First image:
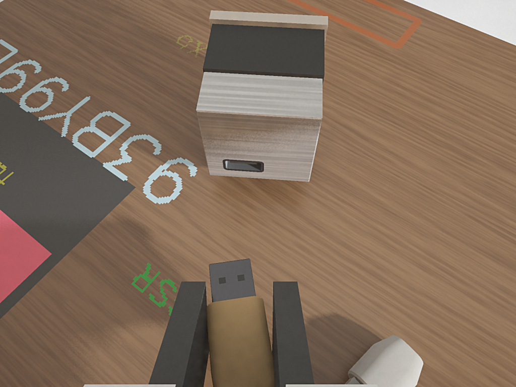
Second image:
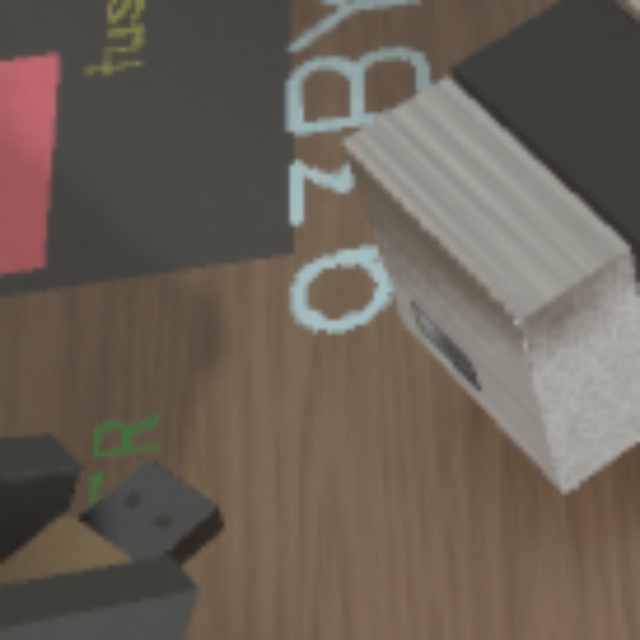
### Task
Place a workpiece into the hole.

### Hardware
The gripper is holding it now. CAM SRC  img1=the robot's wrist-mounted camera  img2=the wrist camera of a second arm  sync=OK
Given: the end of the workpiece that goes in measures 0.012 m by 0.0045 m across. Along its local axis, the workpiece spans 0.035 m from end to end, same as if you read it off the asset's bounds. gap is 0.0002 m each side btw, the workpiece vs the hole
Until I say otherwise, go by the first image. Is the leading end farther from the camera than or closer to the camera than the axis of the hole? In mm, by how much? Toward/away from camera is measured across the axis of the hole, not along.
Closer, 3.7 mm
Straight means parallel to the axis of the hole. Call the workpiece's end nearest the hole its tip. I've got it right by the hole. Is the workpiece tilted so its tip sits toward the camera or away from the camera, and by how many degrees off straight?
Tip away from the camera, 8°
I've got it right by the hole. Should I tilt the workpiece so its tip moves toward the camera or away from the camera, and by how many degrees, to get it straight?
Tip toward the camera, 8°
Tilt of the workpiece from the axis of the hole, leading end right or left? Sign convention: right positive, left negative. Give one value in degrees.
-13
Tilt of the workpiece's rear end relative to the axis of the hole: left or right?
Right
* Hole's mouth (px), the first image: (243, 165)
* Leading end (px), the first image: (229, 264)
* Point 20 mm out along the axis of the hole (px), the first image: (237, 217)
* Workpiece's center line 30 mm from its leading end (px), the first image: (243, 373)
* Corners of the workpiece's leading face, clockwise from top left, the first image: (208, 263), (250, 257), (250, 264), (210, 270)
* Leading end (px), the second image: (188, 492)
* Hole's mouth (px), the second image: (445, 346)
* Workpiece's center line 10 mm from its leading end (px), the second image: (125, 545)
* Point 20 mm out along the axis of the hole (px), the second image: (315, 432)
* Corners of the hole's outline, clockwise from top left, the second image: (415, 305), (469, 363), (476, 386), (422, 329)
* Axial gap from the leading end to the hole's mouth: 37.2 mm
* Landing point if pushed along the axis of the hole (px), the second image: (439, 327)
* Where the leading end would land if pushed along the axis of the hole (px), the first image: (242, 159)
